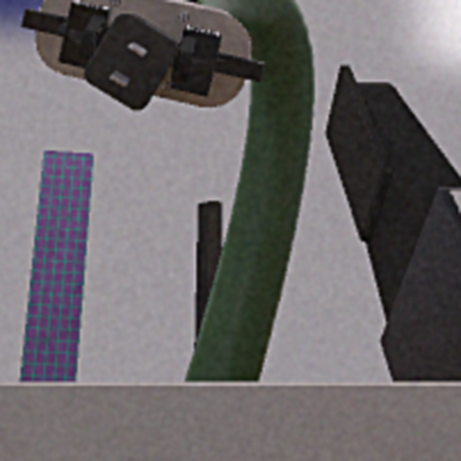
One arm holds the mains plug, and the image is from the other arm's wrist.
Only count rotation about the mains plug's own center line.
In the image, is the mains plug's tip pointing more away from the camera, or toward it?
Toward
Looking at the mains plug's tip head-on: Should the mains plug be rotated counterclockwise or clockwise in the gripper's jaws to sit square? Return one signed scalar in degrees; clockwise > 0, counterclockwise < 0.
-18
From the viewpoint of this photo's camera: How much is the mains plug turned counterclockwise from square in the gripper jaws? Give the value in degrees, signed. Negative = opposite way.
-18
